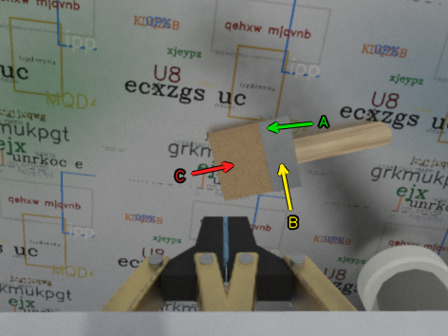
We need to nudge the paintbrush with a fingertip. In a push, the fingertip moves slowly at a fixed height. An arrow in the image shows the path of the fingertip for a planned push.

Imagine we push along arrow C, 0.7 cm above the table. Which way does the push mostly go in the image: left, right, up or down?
right

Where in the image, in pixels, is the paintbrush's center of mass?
(281, 154)

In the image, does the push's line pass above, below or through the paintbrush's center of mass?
Through it

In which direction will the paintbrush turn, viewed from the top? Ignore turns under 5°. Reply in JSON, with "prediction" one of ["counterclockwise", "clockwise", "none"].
{"prediction": "none"}
